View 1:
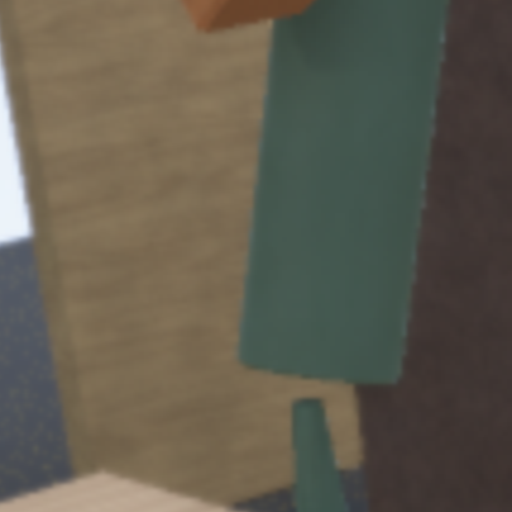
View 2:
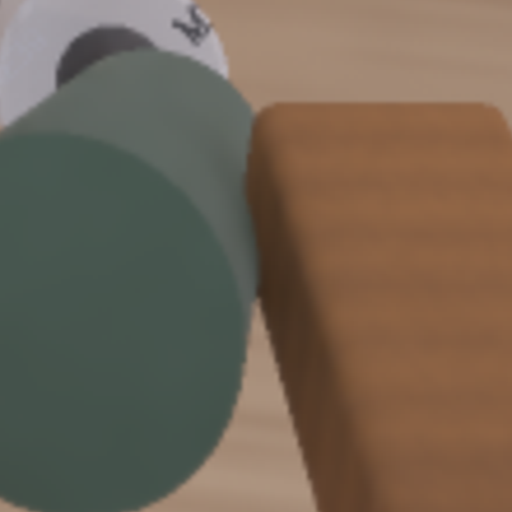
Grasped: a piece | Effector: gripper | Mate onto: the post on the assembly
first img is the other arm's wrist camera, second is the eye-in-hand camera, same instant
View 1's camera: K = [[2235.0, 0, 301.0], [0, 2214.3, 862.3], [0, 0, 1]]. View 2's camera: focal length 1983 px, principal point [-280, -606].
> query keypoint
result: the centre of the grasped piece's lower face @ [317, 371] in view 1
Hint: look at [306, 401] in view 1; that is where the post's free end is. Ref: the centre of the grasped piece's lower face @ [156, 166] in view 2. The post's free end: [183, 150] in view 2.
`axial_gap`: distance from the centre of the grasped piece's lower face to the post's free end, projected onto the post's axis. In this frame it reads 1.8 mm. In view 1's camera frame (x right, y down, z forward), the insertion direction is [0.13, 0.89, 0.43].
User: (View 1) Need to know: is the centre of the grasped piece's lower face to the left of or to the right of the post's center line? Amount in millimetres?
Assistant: Right, 1.1 mm
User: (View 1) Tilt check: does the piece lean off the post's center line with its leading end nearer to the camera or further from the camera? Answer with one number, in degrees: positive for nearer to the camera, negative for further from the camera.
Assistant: 7
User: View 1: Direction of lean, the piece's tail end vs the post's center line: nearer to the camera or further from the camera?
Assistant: Further
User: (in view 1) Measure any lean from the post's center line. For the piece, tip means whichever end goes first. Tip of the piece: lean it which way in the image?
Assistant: Right
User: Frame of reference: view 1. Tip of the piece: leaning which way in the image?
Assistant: Left
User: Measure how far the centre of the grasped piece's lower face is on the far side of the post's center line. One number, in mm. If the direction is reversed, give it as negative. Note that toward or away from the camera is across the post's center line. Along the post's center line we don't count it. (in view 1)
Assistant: 1.6
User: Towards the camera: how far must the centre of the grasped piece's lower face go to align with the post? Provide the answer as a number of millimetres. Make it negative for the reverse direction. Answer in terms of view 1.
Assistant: 1.6
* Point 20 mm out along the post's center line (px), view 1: [271, 131]
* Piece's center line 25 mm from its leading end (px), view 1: [358, 27]
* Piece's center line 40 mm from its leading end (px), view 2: [75, 298]
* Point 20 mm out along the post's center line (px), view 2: [273, 233]
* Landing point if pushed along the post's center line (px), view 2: [150, 160]
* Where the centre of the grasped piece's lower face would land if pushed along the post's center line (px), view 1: [320, 394]
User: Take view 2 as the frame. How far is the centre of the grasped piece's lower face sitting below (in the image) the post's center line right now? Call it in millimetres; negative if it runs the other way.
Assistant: 0.5
